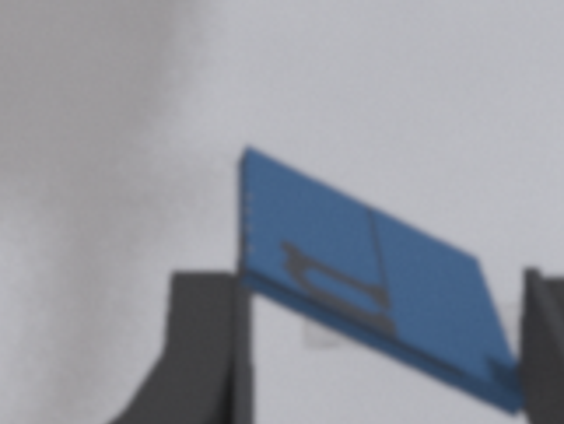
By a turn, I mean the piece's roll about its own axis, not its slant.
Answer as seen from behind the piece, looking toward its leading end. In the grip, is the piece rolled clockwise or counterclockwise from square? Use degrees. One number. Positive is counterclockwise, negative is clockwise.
-26

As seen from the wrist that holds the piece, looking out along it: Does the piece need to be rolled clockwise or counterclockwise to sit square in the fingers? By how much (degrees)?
26 degrees counterclockwise

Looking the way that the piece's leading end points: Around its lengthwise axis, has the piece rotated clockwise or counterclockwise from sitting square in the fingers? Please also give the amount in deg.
26 degrees clockwise

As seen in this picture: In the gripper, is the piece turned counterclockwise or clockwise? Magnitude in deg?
26 degrees clockwise
